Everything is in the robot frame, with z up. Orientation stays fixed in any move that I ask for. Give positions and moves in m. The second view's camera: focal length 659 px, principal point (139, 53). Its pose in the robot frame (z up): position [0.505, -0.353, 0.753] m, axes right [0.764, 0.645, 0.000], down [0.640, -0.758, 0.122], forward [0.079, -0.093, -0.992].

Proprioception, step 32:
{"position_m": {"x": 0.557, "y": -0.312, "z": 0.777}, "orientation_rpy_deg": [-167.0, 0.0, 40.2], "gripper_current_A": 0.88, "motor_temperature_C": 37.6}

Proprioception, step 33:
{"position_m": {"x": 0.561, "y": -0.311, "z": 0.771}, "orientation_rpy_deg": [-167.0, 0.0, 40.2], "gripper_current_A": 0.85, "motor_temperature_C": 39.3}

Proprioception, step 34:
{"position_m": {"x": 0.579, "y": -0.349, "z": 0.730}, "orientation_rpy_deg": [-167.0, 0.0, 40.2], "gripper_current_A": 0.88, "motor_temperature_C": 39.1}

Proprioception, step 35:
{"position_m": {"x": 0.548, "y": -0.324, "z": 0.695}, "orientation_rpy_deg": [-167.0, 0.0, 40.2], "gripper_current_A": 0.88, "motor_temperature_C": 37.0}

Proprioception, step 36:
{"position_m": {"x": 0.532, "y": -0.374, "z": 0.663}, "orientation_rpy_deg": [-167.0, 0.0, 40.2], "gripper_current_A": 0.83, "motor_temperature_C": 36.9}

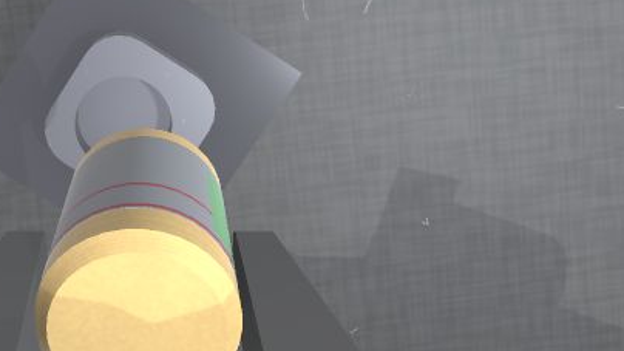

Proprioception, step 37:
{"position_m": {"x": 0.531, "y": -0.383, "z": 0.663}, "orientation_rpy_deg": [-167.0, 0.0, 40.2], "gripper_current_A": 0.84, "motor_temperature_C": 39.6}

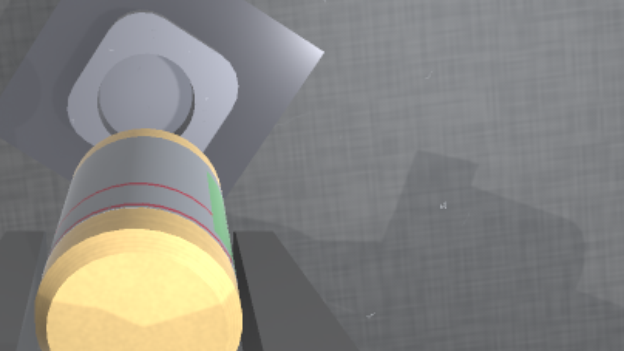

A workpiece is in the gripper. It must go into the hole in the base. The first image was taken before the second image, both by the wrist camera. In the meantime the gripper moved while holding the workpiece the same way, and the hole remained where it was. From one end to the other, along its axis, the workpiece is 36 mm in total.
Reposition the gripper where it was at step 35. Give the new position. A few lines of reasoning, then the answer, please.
Now at {"x": 0.531, "y": -0.383, "z": 0.663}
Move by {"x": 0.017, "y": 0.059, "z": 0.032}
x: 0.531 + 0.017 = 0.548
y: -0.383 + 0.059 = -0.324
z: 0.663 + 0.032 = 0.695
=> {"x": 0.548, "y": -0.324, "z": 0.695}
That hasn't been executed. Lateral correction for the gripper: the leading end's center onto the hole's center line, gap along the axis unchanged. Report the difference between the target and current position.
{"x": 0.001, "y": 0.000, "z": 0.000}
